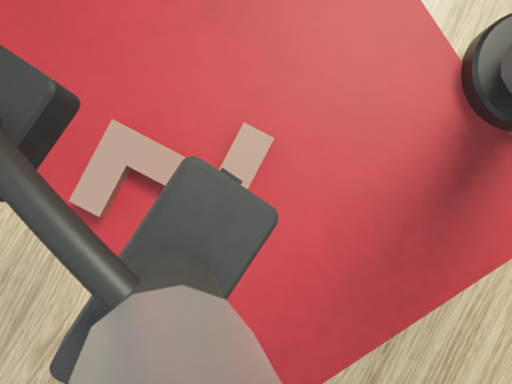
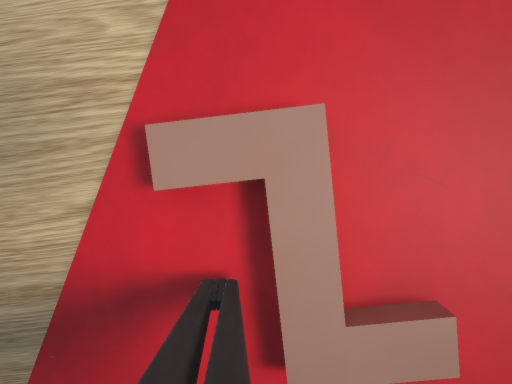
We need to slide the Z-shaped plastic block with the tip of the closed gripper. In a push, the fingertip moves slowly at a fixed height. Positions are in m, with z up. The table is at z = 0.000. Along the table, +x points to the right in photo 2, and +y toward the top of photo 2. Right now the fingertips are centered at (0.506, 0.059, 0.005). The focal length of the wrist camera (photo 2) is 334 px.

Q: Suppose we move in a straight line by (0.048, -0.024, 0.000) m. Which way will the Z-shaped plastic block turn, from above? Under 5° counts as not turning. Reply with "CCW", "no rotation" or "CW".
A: CCW

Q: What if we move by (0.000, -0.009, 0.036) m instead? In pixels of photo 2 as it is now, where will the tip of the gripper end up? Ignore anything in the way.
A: (206, 350)

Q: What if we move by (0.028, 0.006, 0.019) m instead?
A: (287, 288)
